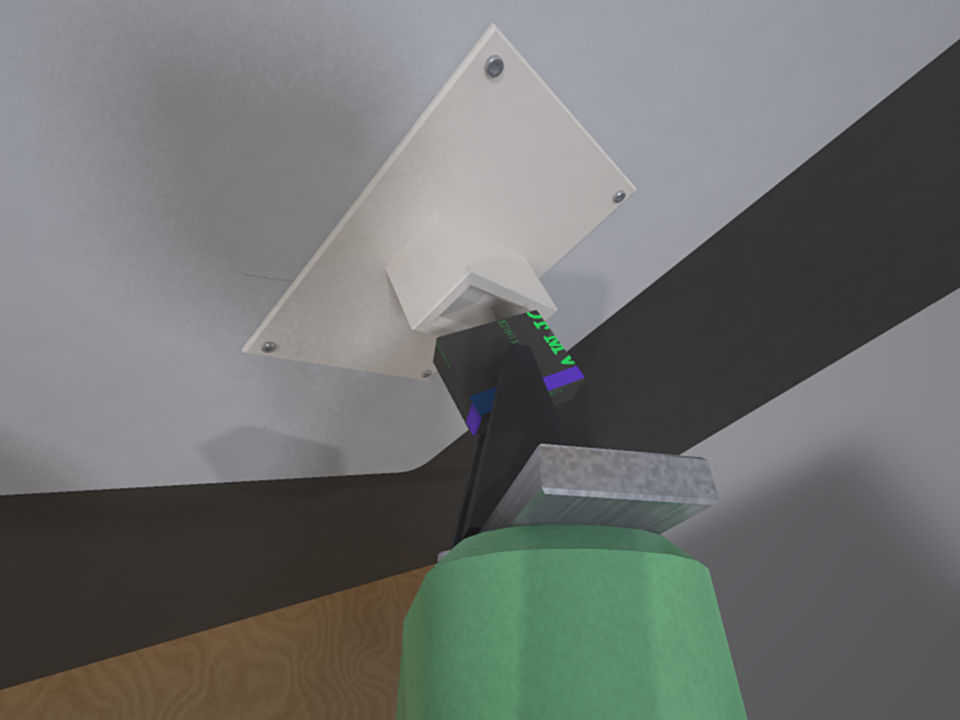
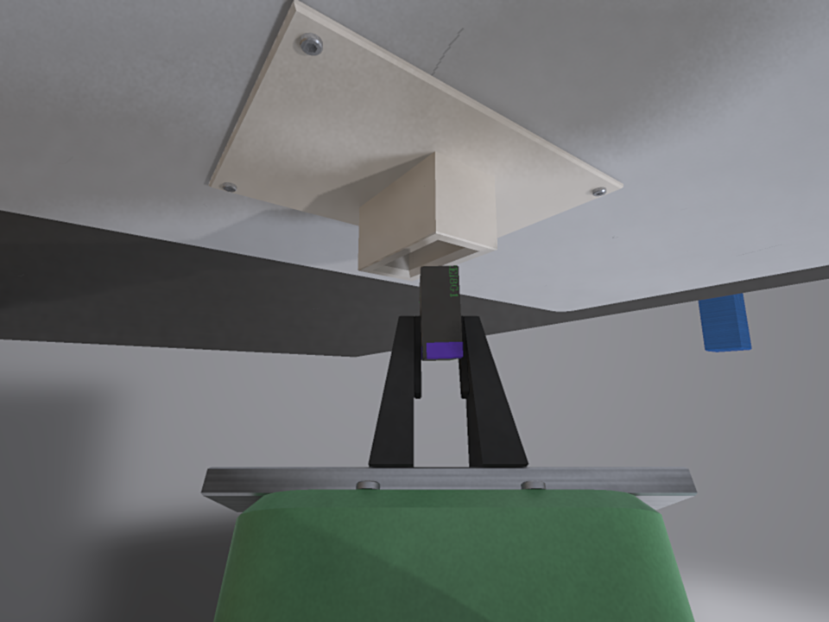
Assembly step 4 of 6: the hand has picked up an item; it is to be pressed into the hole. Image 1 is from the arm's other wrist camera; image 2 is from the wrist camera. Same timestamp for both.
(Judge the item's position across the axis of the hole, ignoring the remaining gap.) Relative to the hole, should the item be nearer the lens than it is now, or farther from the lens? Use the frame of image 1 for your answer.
Farther

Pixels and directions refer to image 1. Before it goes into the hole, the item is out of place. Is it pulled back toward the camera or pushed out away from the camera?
Pulled back

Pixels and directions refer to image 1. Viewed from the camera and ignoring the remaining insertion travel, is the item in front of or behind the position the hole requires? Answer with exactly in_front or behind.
in_front

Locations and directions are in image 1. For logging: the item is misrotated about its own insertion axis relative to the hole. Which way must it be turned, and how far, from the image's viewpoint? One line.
clockwise 36 degrees

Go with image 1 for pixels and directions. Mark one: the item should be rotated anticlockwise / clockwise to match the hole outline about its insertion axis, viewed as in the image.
clockwise

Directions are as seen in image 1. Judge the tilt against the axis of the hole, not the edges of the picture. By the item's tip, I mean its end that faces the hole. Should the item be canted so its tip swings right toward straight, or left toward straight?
Right

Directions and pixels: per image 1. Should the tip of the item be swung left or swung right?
It should be swung right.

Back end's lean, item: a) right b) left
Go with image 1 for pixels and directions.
a

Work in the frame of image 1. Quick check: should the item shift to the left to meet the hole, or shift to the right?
It should shift to the right.

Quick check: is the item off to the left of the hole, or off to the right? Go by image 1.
It's off to the left.

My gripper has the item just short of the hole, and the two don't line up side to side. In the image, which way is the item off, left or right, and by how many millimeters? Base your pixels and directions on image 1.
Left, 4 mm
